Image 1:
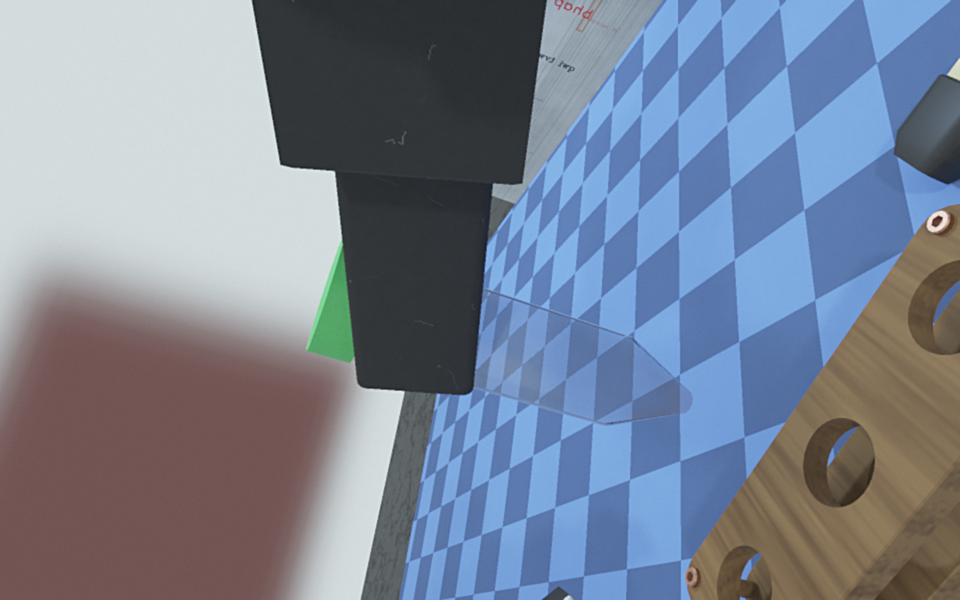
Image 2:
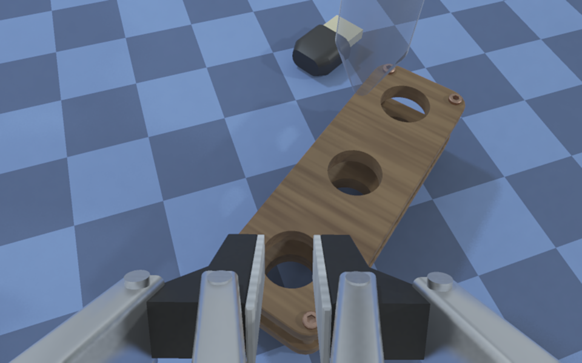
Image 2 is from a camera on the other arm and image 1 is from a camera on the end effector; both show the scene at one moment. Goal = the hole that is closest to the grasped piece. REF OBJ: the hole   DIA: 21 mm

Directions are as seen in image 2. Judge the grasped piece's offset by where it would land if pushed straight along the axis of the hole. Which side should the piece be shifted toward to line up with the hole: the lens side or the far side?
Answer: the lens side
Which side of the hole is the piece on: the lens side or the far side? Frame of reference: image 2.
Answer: the far side
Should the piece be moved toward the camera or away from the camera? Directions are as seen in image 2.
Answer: toward the camera
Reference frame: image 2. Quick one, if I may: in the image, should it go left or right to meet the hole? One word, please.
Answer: right
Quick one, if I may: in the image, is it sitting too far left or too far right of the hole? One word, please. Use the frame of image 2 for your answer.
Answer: left
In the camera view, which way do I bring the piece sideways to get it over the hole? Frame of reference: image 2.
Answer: To the right
